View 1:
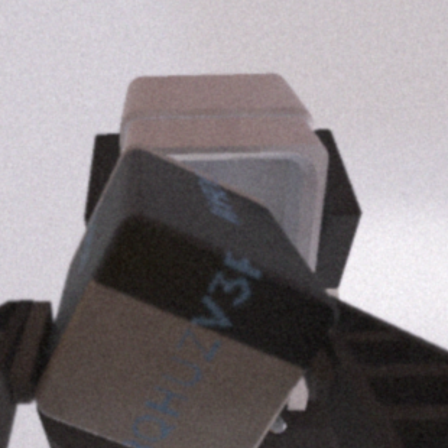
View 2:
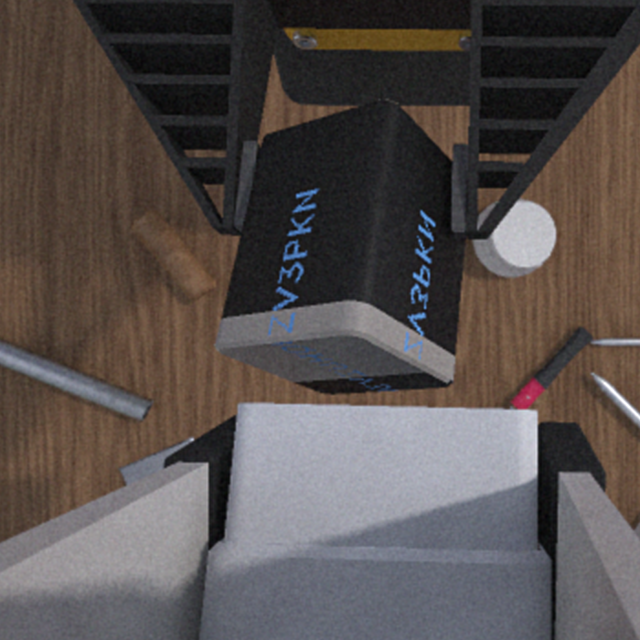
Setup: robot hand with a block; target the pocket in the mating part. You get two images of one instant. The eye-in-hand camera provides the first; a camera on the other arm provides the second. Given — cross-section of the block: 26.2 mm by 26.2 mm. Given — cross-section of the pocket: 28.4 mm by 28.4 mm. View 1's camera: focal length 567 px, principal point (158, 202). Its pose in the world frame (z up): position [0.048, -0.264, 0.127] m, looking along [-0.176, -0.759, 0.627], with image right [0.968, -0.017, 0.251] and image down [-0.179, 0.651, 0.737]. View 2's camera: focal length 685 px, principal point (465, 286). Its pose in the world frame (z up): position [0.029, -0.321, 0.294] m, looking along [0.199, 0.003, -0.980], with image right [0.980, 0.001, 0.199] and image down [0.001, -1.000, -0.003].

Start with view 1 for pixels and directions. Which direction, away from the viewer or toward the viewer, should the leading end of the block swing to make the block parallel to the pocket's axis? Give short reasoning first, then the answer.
If it were straight, the block would be seen about 31° from end-on
It's seen about 22° from end-on
Its back end leans 31 - 22 = 9° toward the viewer, so its leading end points away from the viewer
=> toward
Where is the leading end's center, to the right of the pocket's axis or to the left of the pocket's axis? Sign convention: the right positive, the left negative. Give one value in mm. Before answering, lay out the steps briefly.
Leading end at (166, 239), pocket at (222, 236)
Gap along the axis ≈ 6.6 mm
Pushed straight in, it lands at (166, 220)
Its miss has a component of 53.9 px to the left
Scale that way ≈ 5.55 px/mm
Offset = 53.9 / 5.55 = 9.7 mm
=> -9.7
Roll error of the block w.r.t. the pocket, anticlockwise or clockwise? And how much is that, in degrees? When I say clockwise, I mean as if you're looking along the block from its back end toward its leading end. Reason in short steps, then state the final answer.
Across its leading end, its midline runs from (98, 209) to (231, 267)
Matched to the pocket, that would run from (92, 242) to (240, 236)
So it's rolled about 28° clockwise
=> 28 deg clockwise
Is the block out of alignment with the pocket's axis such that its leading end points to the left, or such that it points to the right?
left
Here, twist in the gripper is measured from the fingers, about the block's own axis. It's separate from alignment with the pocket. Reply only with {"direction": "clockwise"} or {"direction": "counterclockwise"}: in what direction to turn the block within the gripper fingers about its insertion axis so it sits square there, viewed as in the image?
{"direction": "counterclockwise"}
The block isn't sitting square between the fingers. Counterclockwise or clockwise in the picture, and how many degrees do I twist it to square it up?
Counterclockwise, 27°
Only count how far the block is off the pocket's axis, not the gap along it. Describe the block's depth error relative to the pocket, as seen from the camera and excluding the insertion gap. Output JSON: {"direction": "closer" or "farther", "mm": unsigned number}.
{"direction": "closer", "mm": 4.5}
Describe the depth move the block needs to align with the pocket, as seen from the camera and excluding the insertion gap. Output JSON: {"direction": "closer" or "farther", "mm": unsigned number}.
{"direction": "farther", "mm": 4.5}
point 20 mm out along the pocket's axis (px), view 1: (235, 303)
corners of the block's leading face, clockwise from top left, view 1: (131, 141), (267, 205), (198, 326), (68, 272)
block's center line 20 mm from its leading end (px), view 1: (175, 293)
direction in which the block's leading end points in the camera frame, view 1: [-0.04, -0.30, 0.95]
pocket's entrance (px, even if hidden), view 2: (401, 415)
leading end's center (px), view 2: (337, 369)
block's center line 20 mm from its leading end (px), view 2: (357, 246)
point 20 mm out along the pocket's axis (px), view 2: (408, 275)
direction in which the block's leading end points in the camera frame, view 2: [-0.08, 0.92, -0.39]
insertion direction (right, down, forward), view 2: [-0.03, 0.97, -0.24]
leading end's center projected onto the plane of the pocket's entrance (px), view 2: (334, 415)
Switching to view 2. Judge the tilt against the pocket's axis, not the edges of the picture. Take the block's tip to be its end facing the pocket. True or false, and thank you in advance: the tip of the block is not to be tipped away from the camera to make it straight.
False
